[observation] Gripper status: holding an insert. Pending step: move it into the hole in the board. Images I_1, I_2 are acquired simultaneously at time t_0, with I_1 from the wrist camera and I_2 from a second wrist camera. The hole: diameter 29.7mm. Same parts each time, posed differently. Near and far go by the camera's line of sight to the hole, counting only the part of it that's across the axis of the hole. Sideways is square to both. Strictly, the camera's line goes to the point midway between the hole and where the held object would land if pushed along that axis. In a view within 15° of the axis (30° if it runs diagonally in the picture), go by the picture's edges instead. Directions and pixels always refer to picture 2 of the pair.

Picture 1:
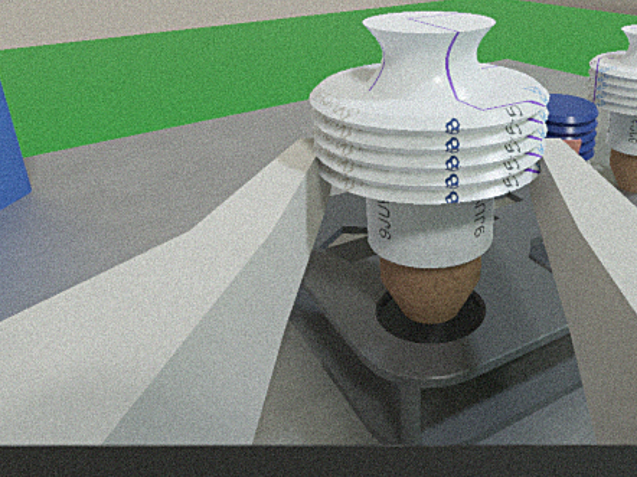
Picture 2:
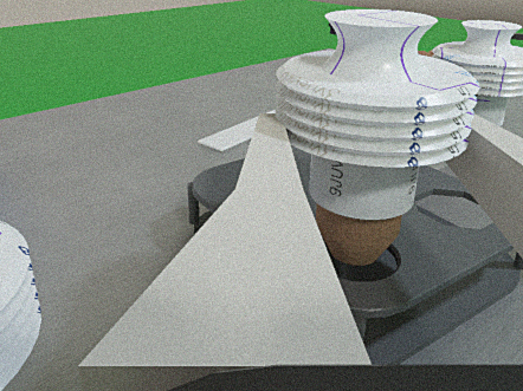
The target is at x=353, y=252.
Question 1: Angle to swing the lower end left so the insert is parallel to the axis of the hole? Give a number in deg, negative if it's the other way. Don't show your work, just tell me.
0.0

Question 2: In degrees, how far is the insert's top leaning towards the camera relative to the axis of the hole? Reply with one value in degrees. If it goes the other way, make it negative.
0.0
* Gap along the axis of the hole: 1 mm

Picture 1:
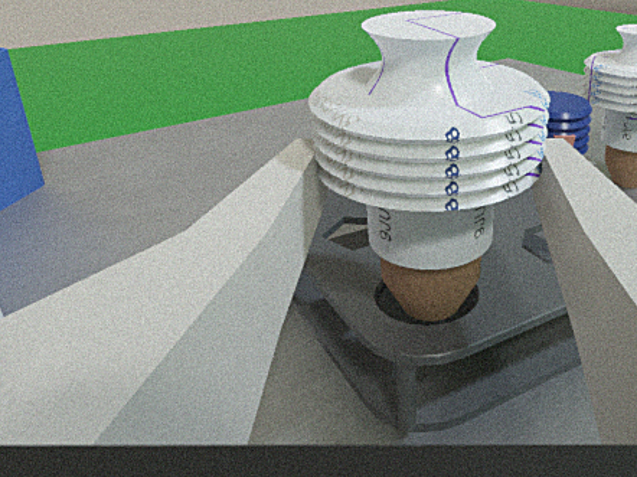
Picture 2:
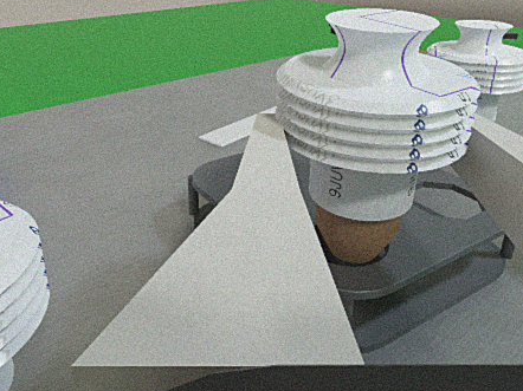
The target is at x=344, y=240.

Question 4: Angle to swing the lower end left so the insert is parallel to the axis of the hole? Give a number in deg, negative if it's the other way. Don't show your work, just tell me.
-0.6

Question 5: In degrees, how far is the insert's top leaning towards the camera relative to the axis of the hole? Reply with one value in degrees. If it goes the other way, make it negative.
+2.8
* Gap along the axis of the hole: 2 mm

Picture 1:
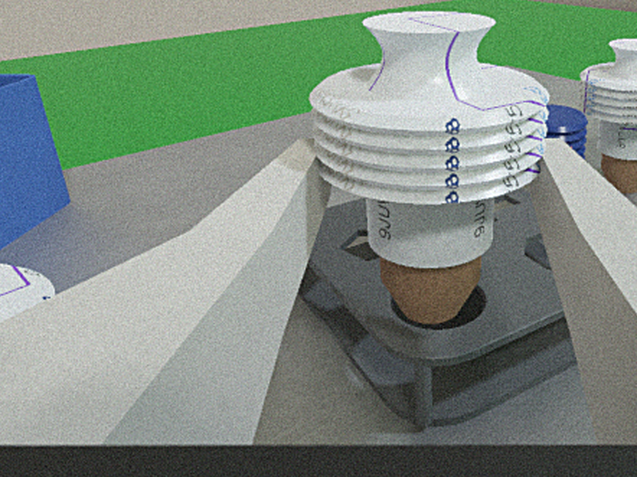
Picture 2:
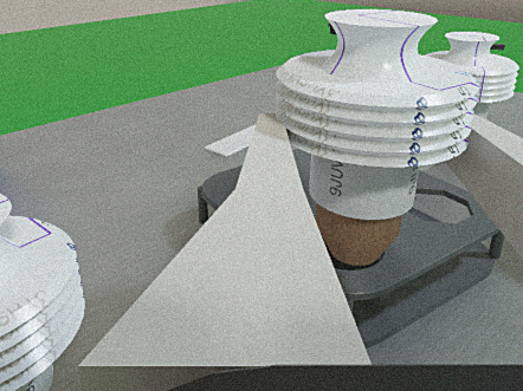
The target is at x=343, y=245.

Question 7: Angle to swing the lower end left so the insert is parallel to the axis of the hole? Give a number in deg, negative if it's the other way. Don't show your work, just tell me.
-1.1

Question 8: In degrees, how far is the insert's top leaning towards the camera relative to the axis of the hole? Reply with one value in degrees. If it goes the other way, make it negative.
-0.3
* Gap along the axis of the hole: 14 mm

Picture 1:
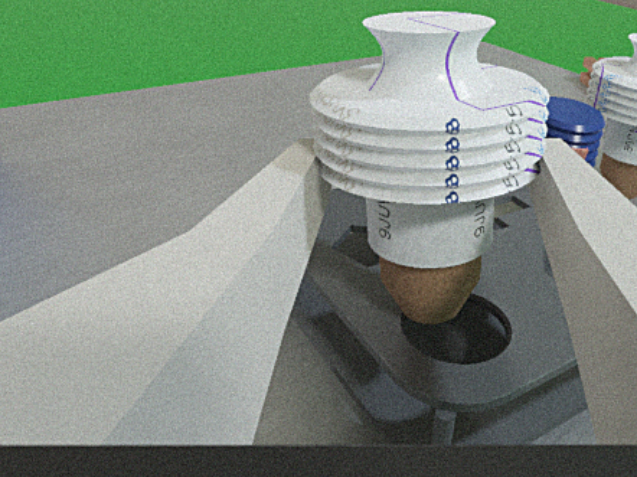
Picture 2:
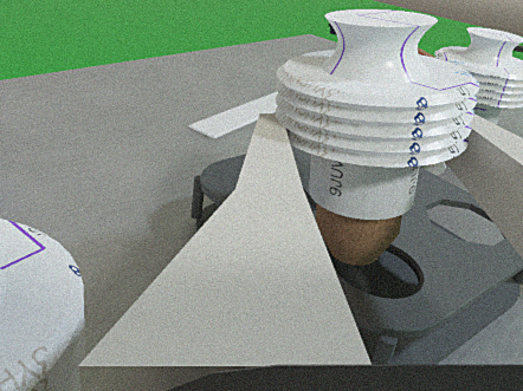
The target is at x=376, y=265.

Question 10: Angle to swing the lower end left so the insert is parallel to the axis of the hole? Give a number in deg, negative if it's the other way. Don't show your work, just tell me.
+6.9

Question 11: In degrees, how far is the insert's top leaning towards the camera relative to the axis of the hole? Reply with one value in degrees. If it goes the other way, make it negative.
-0.4
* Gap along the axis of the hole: 2 mm
